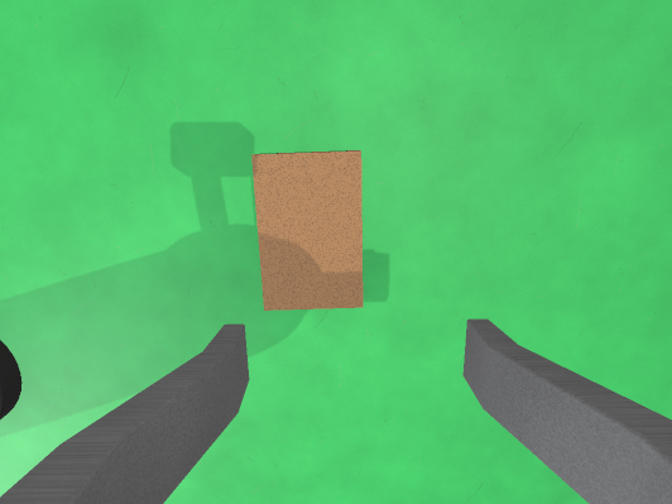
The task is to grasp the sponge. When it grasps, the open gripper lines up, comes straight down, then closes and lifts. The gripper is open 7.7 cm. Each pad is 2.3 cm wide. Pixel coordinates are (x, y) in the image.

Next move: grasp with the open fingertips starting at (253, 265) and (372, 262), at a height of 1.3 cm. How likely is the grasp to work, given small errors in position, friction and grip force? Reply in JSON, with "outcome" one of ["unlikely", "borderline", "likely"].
{"outcome": "likely"}
